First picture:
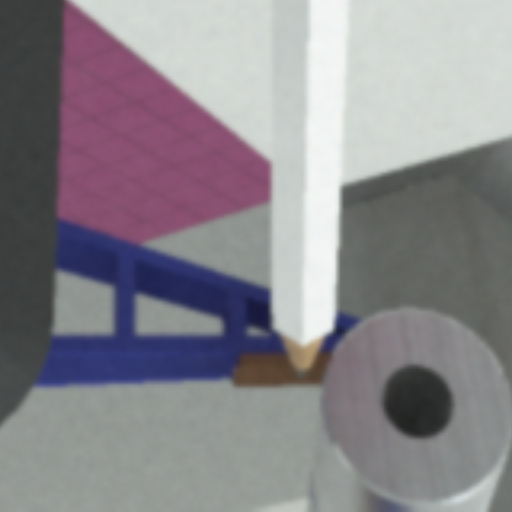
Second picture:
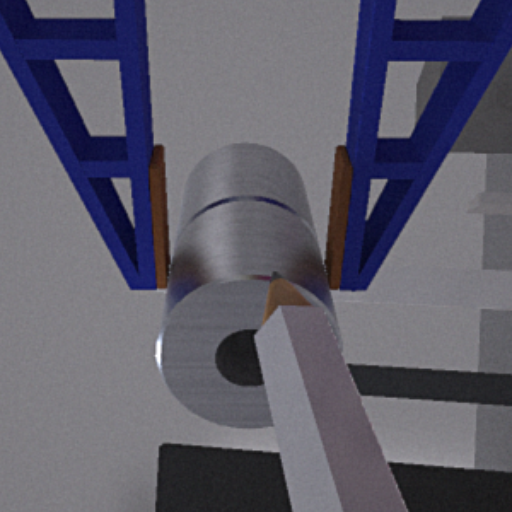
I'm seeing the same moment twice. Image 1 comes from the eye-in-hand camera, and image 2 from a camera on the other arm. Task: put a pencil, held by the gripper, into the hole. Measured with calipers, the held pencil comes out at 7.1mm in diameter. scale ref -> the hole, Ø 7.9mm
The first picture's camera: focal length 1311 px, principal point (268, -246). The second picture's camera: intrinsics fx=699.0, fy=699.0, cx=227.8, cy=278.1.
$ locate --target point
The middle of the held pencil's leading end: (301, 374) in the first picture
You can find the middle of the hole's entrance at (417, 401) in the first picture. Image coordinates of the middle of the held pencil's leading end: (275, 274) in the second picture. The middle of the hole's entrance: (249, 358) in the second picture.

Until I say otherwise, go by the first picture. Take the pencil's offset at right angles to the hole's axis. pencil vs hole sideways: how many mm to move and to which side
12.8 mm, right

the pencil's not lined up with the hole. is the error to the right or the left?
to the left

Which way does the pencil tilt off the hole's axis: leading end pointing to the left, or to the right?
Right

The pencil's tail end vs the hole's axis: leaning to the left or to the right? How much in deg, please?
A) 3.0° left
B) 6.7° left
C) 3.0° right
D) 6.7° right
A

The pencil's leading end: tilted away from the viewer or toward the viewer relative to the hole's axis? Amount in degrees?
Toward, 4.5°
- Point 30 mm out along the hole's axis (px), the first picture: (450, 263)
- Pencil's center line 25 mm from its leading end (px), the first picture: (304, 236)
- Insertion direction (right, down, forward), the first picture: [-0.03, 0.76, 0.66]
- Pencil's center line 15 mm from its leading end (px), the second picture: (302, 358)
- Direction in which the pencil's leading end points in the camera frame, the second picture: [-0.08, -0.45, 0.89]
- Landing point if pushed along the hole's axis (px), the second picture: (273, 257)
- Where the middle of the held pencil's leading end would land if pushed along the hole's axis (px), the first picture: (300, 389)
